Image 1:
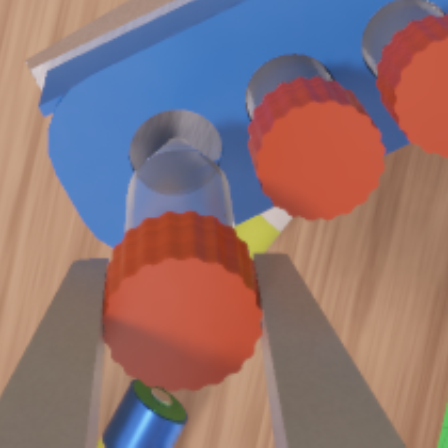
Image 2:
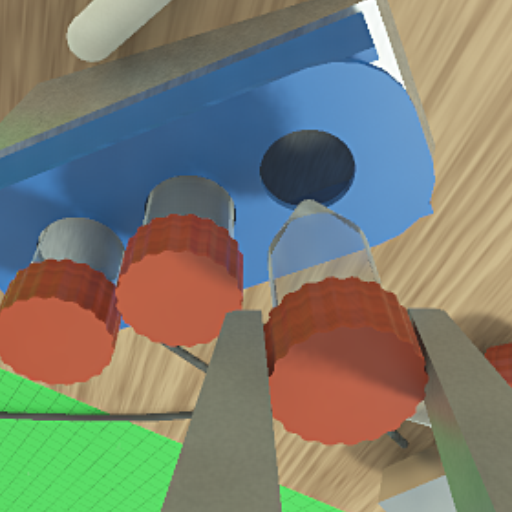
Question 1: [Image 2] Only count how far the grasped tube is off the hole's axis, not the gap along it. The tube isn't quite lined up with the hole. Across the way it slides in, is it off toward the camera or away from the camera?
away
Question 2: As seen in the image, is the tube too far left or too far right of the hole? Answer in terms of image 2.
Too far left
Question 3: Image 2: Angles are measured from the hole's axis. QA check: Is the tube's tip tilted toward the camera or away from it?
The tip is tilted 3° away from the camera.
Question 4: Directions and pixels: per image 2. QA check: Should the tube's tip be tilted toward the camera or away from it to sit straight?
The tip should be tilted 3° toward the camera.
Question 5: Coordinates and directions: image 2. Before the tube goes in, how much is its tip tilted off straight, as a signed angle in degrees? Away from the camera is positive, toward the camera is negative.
+3°
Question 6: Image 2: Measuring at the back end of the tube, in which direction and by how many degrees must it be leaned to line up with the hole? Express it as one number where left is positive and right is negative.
+3°
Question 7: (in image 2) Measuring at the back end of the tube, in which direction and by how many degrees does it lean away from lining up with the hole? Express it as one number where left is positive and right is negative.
-3°
